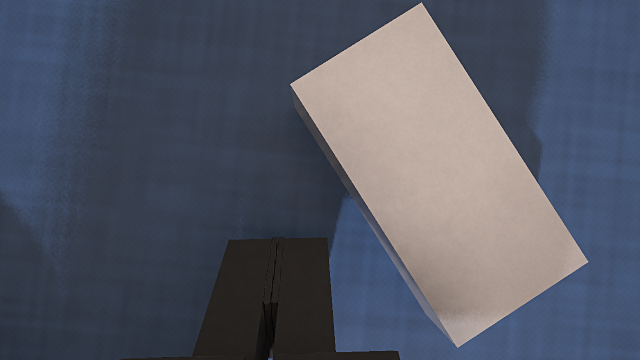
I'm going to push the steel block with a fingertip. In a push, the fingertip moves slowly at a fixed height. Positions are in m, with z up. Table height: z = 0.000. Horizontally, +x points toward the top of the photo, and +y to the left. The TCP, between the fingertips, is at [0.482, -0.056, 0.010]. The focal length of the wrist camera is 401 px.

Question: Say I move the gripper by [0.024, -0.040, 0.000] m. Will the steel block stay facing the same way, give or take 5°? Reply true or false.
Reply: true
